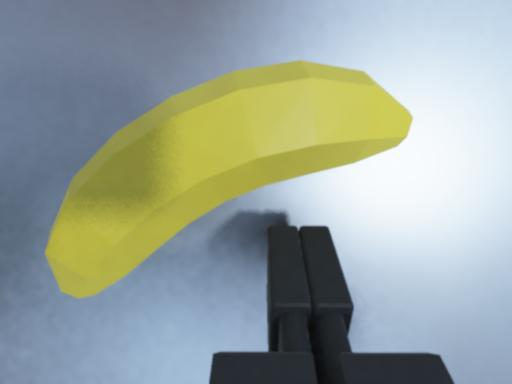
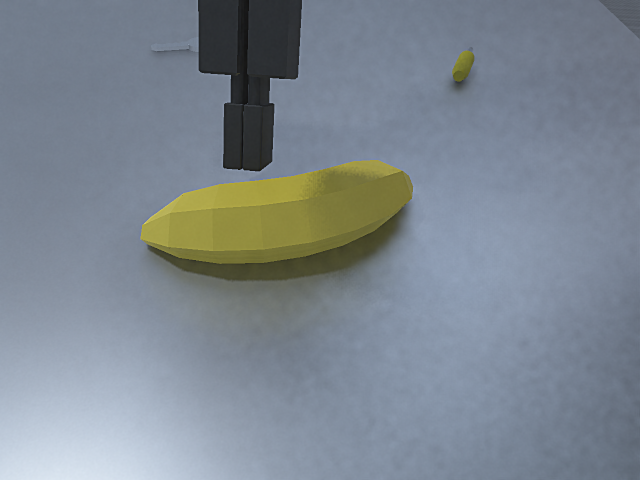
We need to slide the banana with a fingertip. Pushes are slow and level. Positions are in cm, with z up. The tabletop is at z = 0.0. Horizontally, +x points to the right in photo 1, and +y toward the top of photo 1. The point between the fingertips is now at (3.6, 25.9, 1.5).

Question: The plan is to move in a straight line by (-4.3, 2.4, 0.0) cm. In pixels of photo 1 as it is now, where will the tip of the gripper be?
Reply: (137, 178)

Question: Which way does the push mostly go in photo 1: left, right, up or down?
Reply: left

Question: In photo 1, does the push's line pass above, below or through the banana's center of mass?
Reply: Below it

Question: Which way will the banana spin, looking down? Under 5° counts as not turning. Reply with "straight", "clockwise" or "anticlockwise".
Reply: clockwise

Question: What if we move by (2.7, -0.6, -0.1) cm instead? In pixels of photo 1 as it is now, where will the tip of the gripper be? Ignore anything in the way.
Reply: (392, 281)
